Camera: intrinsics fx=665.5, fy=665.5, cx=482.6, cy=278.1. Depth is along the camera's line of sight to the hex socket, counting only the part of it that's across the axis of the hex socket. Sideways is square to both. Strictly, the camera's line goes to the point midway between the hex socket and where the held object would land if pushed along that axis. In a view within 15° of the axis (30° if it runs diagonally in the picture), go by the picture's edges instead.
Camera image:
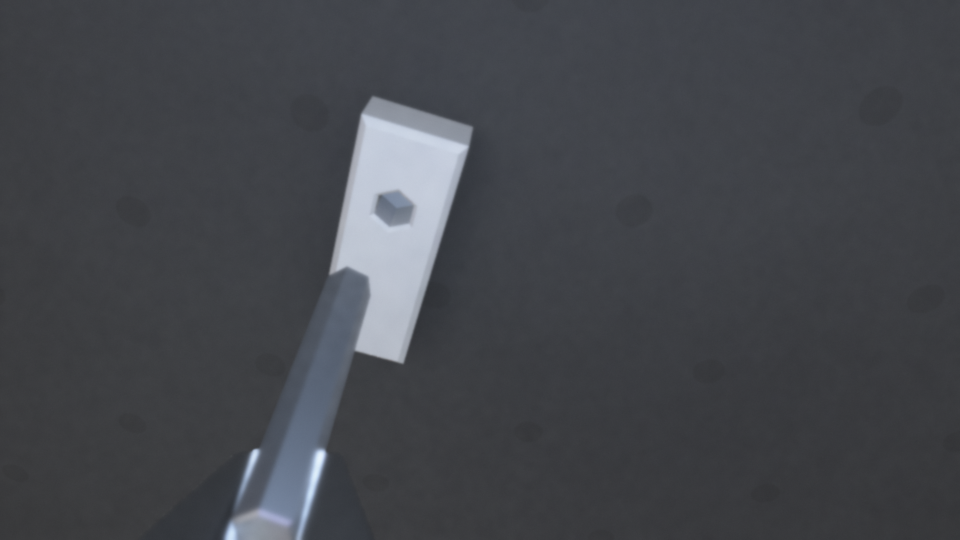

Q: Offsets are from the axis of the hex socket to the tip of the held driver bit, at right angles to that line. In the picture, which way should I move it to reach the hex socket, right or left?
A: right
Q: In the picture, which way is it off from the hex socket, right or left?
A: left
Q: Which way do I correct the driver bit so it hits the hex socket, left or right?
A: right
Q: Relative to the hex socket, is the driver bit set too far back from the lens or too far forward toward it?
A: Too far back from the lens, 1.8 mm.
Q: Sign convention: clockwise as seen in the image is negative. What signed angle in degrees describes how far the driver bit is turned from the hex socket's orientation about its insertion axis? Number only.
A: 16
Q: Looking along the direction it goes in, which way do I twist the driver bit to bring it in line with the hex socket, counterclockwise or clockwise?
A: Twist it 16° clockwise.
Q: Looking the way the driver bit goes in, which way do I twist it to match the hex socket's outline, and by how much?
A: Clockwise, 16°
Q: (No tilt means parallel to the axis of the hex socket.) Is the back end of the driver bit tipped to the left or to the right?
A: right
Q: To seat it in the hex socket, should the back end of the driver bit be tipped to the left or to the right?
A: left
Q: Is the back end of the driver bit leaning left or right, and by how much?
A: Right, 2°
